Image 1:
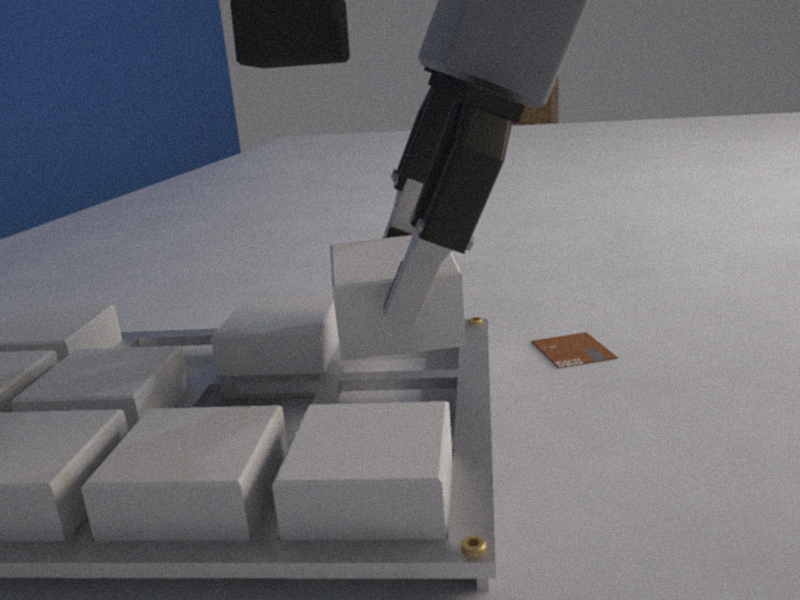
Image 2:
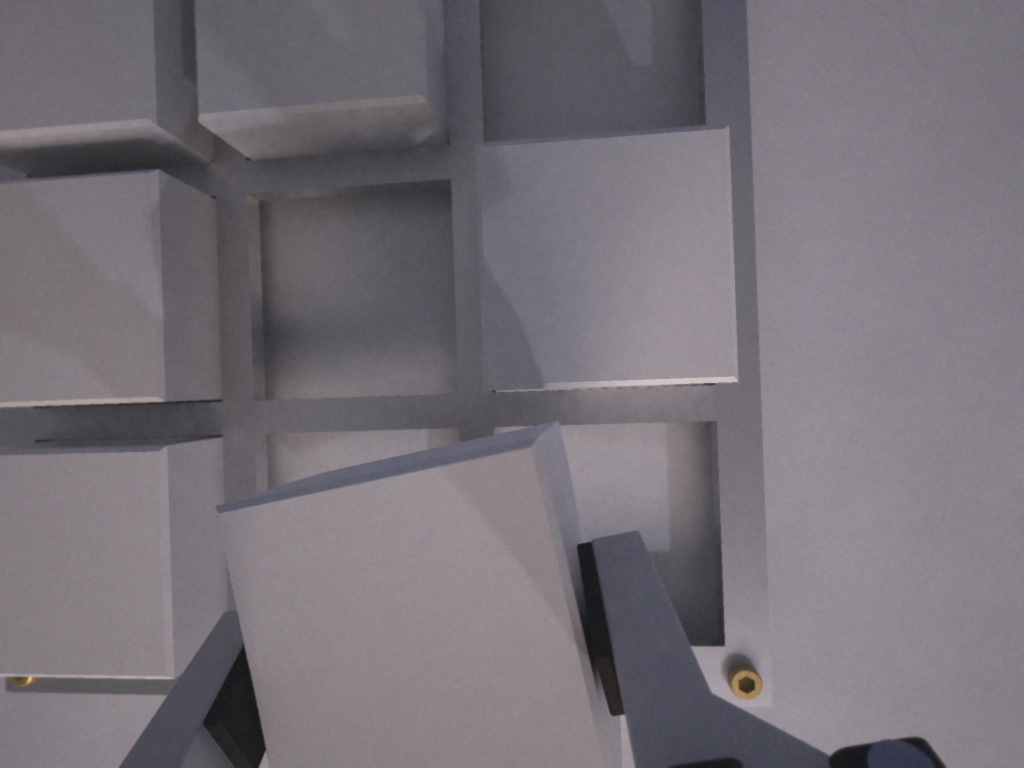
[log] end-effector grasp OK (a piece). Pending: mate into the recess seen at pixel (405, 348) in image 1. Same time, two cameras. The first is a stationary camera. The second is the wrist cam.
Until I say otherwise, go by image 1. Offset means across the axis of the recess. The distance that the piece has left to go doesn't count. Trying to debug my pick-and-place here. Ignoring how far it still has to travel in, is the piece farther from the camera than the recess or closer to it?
Closer
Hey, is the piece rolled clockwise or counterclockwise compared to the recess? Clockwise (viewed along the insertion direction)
Counterclockwise
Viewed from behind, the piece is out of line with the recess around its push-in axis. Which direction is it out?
Counterclockwise
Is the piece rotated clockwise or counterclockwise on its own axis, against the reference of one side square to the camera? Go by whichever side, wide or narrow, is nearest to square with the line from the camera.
Counterclockwise
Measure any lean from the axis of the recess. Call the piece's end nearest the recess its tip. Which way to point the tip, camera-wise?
Toward the camera.
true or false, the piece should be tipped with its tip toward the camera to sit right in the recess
true
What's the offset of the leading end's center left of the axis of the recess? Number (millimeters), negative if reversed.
2.4
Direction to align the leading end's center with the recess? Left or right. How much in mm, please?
2.4 mm right
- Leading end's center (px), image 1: (397, 328)
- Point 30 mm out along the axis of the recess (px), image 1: (400, 281)
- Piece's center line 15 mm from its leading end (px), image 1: (394, 292)
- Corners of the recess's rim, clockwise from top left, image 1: (360, 330), (460, 326), (458, 369), (343, 372)
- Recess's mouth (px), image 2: (607, 534)
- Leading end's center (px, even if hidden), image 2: (464, 571)
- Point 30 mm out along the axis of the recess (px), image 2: (622, 587)
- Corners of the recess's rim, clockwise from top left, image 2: (493, 427), (716, 421), (725, 646), (501, 644)
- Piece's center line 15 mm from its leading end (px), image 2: (438, 605)
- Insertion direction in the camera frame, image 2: [0.09, 0.00, 1.00]
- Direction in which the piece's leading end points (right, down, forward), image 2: [0.17, 0.00, 0.98]
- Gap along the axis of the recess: 19.8 mm
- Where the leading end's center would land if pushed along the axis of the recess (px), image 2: (480, 540)
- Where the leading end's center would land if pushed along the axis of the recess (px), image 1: (401, 374)
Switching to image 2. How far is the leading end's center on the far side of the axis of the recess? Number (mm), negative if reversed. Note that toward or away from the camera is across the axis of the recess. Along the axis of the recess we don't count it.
5.4
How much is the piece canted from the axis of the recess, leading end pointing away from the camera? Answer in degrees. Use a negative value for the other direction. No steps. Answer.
-1
